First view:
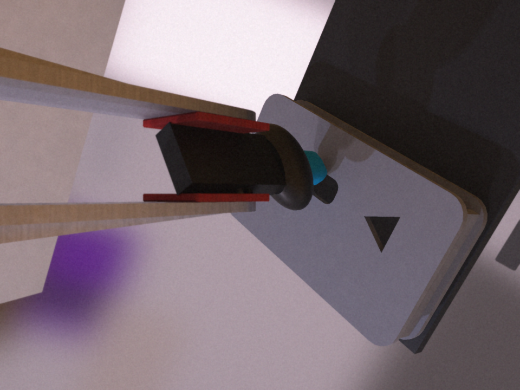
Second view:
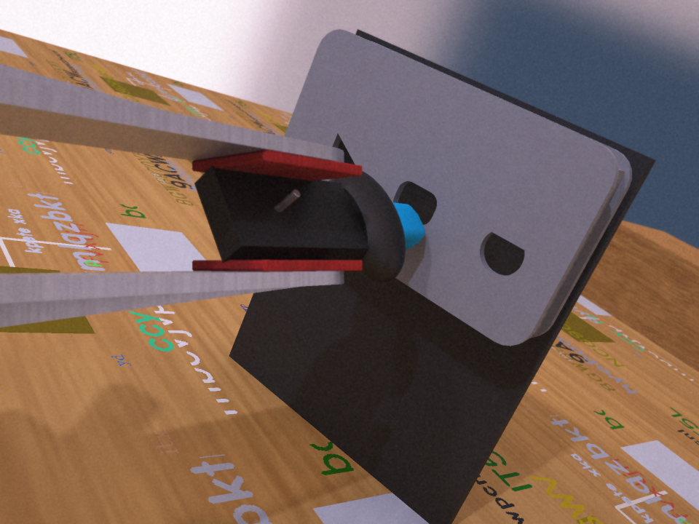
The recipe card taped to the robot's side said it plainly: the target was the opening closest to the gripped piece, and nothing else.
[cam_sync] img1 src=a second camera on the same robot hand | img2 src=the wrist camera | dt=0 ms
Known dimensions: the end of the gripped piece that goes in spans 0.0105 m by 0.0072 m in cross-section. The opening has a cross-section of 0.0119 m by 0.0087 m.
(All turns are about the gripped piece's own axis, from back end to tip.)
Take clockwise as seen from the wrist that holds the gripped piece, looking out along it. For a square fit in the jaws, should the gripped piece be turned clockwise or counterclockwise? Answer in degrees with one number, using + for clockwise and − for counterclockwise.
29
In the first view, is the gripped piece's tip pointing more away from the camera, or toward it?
away
